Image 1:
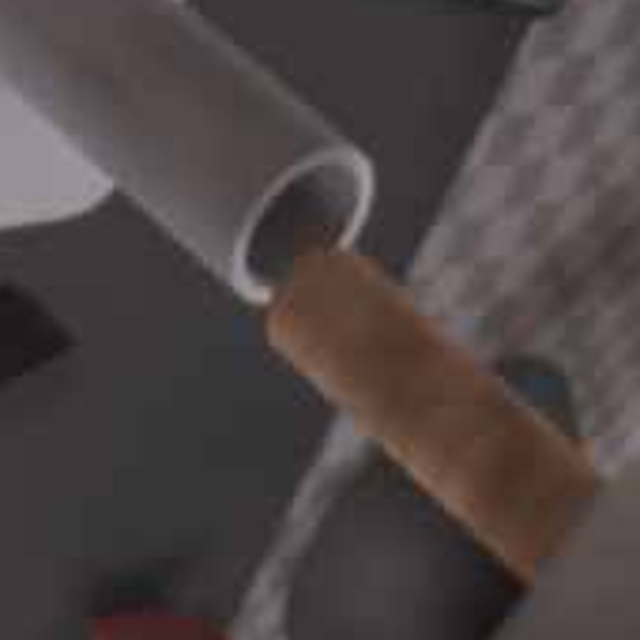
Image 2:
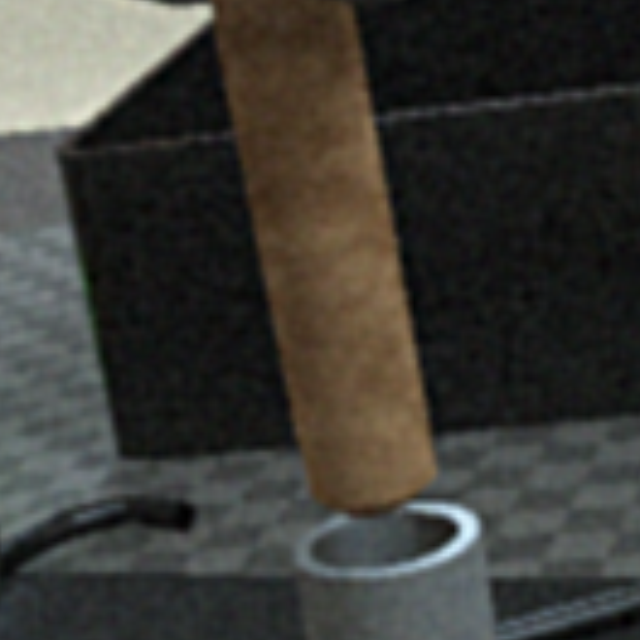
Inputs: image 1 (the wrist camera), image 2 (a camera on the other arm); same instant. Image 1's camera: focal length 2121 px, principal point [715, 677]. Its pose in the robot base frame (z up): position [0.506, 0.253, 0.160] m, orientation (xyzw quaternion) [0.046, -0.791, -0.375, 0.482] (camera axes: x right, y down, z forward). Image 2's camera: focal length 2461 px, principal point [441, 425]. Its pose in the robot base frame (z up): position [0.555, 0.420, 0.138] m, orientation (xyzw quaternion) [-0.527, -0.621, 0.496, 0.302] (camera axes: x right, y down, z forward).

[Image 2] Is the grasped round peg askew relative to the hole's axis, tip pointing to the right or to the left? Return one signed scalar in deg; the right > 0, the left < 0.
1.2
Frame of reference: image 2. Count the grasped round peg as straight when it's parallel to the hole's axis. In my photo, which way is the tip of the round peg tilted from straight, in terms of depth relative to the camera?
Away from the camera
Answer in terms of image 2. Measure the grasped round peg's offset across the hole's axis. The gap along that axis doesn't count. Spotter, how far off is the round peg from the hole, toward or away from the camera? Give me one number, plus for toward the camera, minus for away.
+5.4 mm
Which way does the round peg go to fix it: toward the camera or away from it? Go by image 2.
Away from the camera, 5.4 mm.
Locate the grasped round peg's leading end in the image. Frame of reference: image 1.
[303, 286]
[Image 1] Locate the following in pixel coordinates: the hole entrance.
[303, 226]
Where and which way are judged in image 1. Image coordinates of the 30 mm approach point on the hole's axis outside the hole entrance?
[531, 422]
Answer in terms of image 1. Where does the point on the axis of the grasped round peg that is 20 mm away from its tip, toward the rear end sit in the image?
[449, 421]
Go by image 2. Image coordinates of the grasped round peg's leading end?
[376, 500]
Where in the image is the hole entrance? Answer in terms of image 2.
[385, 539]
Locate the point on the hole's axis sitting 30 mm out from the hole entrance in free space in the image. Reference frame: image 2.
[332, 225]
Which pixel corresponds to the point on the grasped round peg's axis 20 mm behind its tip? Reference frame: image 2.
[335, 290]
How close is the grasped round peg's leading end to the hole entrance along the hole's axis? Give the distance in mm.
5.9 mm
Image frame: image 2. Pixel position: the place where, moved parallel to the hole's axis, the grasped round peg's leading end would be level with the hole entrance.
[386, 561]
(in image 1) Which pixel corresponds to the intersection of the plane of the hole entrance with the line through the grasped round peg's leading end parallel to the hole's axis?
[259, 248]
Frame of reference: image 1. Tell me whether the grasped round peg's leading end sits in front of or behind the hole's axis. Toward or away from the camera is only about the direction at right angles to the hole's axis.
In front
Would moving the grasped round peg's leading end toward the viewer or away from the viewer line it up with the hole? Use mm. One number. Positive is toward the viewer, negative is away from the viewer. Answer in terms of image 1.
-3.4
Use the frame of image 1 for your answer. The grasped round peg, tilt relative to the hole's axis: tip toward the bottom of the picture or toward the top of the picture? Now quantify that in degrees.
Up, 1.3°
